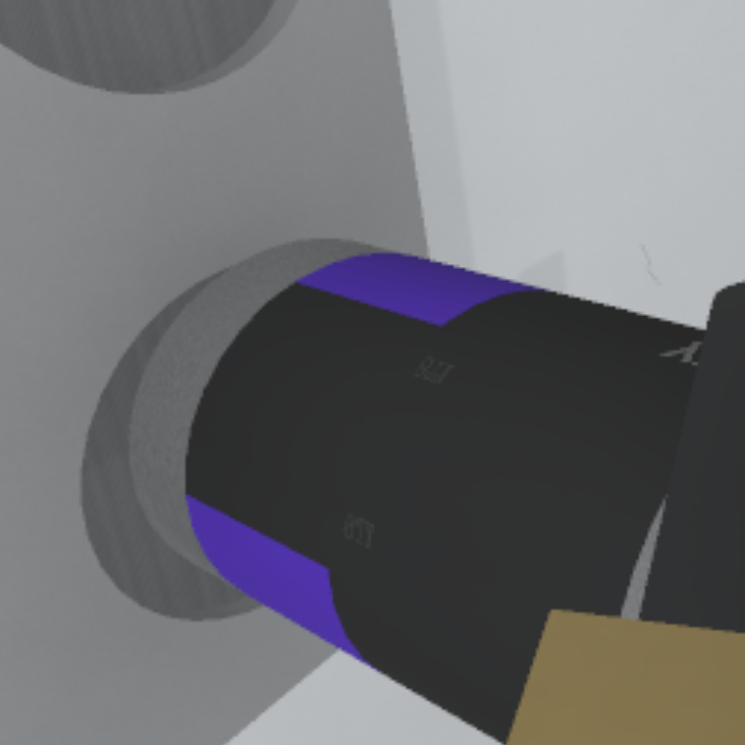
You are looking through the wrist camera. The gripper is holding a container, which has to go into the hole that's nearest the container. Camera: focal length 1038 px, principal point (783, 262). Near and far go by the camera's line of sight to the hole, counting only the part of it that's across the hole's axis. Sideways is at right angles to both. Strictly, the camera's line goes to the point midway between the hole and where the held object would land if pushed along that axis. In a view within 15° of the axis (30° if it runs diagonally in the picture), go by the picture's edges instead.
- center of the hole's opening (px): (266, 436)
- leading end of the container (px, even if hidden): (300, 402)
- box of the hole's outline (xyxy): [82, 257, 400, 620]
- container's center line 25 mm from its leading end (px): (434, 456)
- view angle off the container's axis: 37°
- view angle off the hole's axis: 43°
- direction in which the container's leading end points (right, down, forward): [-0.84, -0.17, 0.51]
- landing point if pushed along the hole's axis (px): (267, 394)
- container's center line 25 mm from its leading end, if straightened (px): (457, 443)

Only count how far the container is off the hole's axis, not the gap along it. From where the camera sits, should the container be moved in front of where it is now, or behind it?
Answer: behind

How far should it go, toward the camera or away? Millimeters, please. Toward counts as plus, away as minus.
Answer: -2.3 mm

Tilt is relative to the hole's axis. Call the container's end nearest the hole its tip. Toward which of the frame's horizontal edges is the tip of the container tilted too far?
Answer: Toward the top edge

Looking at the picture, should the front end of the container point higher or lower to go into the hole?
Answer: lower

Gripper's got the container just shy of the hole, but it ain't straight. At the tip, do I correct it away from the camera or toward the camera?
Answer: Toward
